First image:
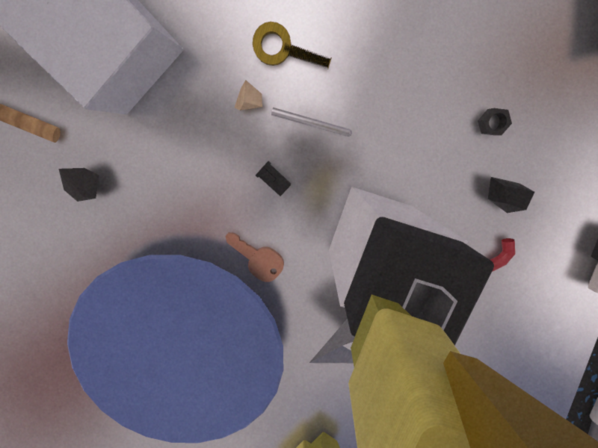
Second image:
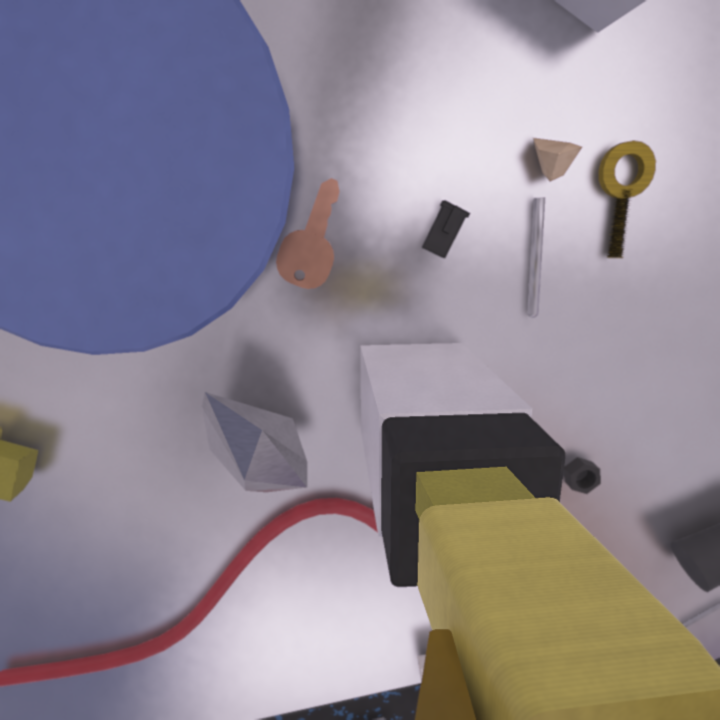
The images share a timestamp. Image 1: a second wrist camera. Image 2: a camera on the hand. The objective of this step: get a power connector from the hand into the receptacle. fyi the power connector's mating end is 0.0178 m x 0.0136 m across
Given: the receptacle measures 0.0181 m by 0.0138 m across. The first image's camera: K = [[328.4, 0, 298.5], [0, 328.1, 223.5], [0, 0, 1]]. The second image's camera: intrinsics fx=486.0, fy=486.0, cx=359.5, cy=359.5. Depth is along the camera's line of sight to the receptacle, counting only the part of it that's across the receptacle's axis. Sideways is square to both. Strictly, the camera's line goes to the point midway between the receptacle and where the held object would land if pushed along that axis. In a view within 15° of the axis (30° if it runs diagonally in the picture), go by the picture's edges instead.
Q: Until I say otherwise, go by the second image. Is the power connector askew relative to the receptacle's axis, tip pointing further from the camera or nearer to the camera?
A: further

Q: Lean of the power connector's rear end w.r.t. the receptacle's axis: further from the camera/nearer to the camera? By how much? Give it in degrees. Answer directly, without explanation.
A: 2° nearer

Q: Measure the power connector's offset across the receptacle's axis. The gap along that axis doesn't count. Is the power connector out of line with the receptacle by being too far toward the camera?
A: Yes

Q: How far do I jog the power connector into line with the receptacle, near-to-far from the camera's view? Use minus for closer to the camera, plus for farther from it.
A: +16.0 mm

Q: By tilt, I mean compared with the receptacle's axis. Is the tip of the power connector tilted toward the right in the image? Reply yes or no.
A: no

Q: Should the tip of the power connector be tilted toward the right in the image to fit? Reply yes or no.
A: yes

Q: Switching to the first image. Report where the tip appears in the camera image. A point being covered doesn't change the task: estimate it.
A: x=382, y=328

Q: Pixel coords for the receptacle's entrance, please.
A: x=425, y=312

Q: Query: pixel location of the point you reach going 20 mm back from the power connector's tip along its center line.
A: x=399, y=371

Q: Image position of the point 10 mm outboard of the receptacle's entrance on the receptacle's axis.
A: x=437, y=330

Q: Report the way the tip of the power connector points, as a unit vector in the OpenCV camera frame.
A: [0.06, -0.19, 0.98]

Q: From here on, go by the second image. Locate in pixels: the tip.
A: x=459, y=500

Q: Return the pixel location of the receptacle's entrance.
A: x=463, y=534

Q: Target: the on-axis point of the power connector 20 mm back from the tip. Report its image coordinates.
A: x=500, y=565

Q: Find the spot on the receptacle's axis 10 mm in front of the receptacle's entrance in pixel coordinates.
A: x=476, y=565

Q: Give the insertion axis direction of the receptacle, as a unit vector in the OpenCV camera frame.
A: [-0.07, -0.28, 0.96]

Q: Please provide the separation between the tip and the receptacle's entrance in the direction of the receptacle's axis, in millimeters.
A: 10.1

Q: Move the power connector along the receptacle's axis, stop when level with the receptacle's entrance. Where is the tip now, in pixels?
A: x=447, y=474

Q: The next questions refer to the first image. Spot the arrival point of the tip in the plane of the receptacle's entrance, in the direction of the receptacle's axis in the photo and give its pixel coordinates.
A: x=375, y=310
